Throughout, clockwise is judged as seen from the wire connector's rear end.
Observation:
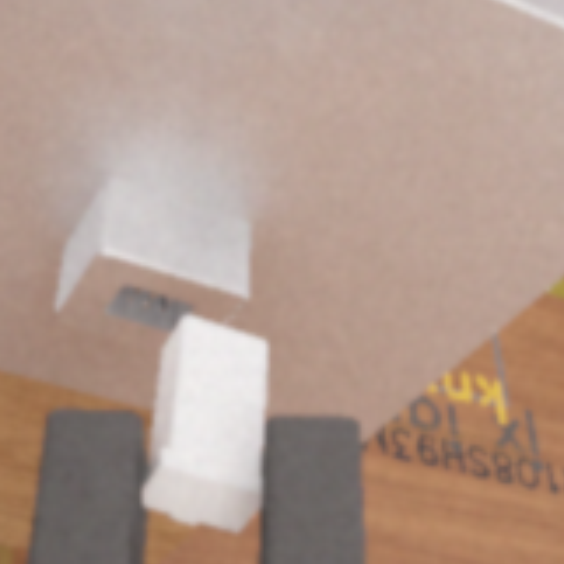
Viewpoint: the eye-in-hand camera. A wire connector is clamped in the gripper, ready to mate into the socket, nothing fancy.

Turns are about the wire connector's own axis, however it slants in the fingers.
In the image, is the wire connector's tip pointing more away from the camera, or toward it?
Away
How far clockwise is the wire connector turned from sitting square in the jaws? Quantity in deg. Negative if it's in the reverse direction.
+23.1
